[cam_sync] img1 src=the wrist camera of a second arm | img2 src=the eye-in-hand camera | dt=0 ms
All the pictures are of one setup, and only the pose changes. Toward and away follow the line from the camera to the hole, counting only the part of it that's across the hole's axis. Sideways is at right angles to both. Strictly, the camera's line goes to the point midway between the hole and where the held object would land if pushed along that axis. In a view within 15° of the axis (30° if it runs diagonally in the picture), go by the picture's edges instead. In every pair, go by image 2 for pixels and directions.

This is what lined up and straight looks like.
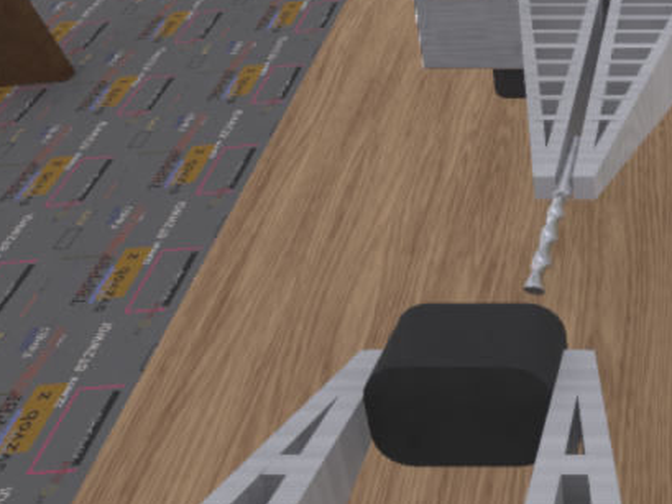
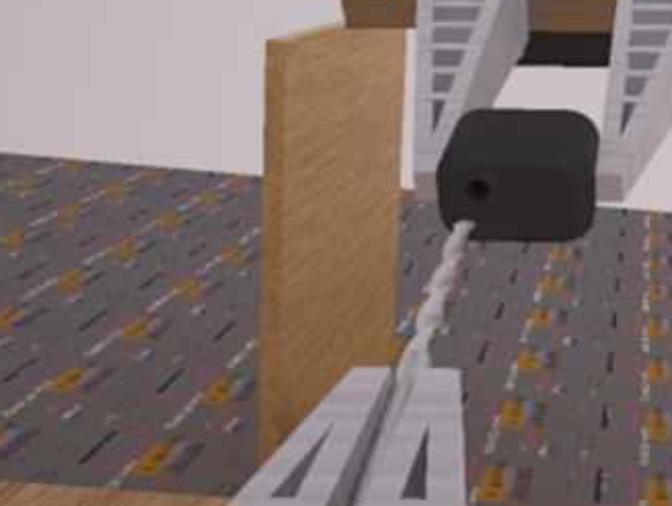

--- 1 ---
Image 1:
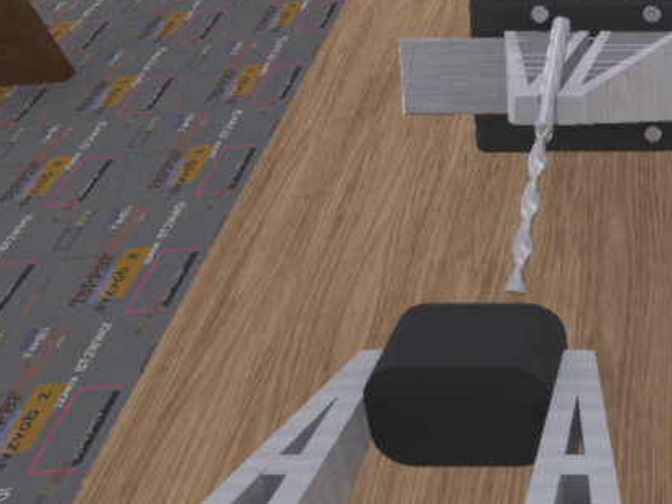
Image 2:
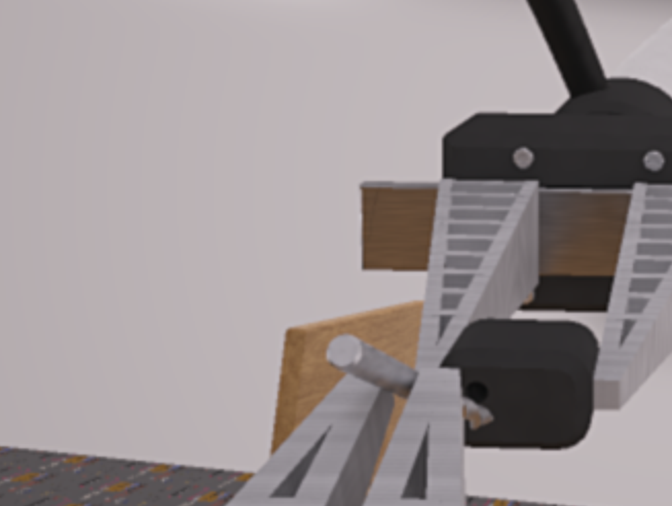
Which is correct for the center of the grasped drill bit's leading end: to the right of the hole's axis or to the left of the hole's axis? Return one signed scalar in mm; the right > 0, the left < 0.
3
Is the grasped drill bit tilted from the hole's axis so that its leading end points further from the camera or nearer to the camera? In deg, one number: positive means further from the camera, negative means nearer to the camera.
26.0
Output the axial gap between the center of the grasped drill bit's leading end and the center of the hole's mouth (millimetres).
10

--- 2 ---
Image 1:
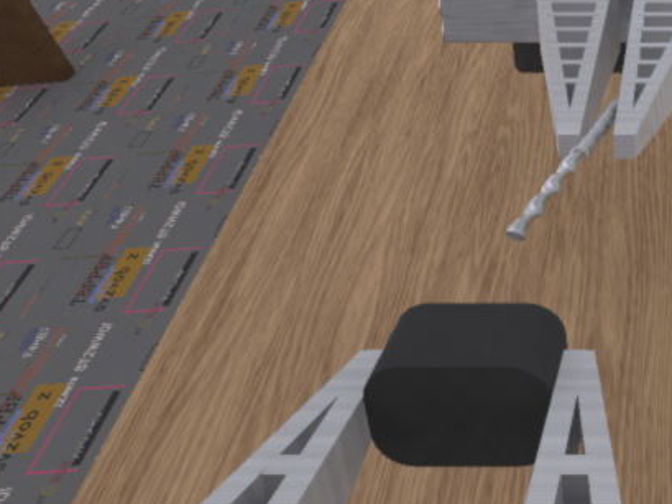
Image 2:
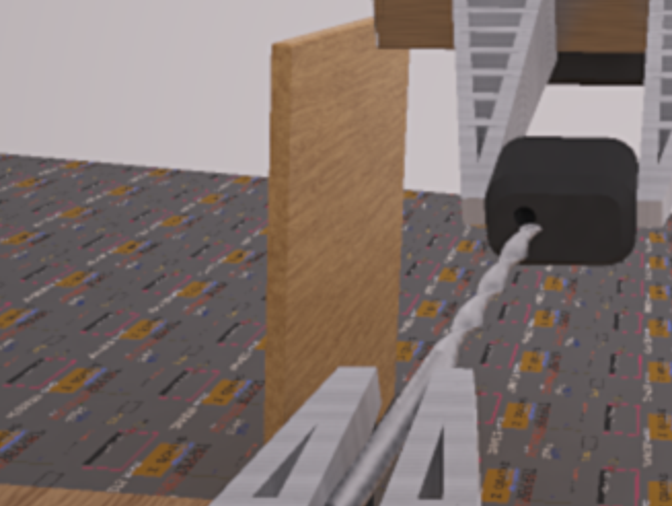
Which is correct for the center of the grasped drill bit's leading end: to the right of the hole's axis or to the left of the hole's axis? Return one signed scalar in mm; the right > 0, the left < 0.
1
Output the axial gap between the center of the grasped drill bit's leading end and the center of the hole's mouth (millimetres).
16

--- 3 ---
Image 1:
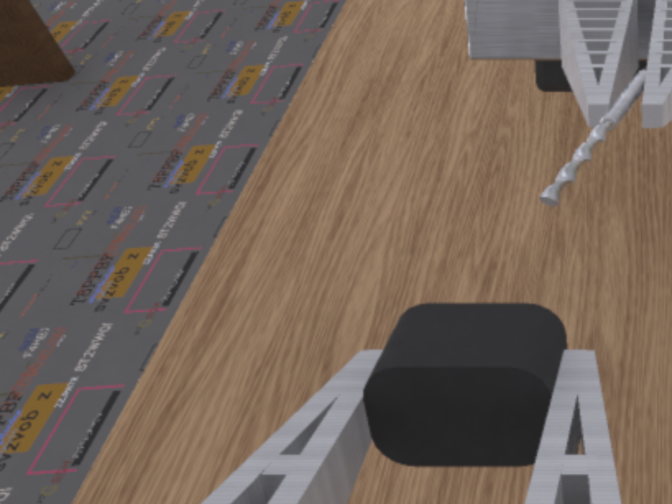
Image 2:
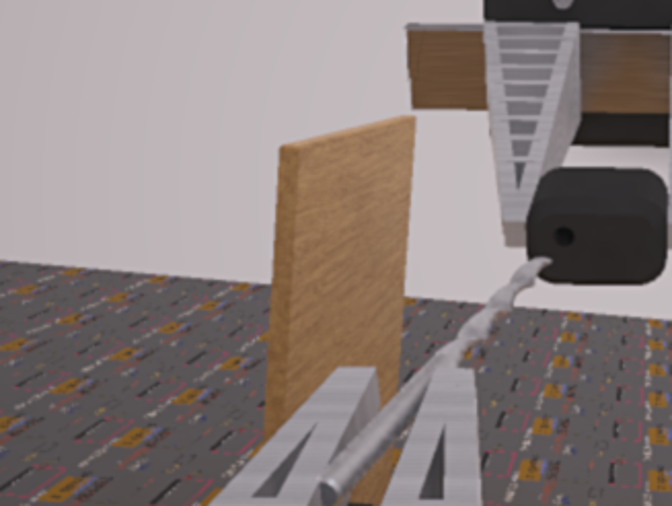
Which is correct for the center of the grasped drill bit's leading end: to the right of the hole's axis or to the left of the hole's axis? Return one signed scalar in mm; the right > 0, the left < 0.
-3
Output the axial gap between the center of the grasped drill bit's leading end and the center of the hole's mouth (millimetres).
27

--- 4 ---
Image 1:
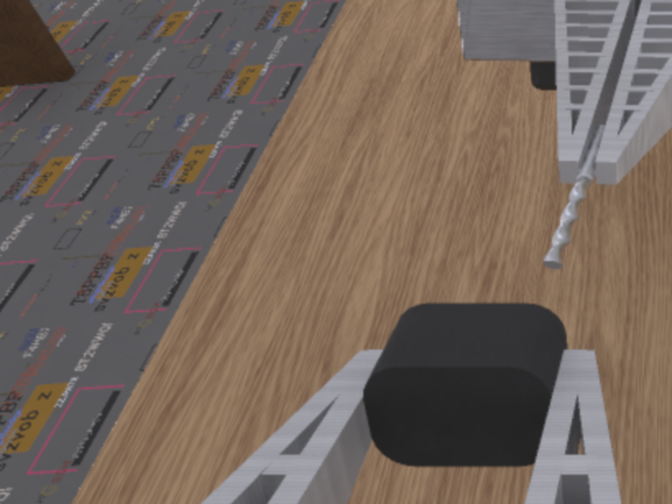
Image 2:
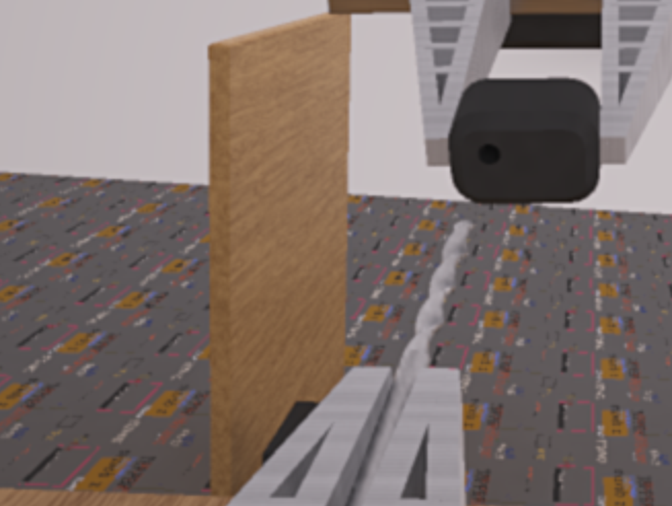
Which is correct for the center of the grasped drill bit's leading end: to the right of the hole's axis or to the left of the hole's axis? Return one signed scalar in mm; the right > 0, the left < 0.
-1
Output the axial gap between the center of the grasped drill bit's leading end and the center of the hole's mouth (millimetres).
21
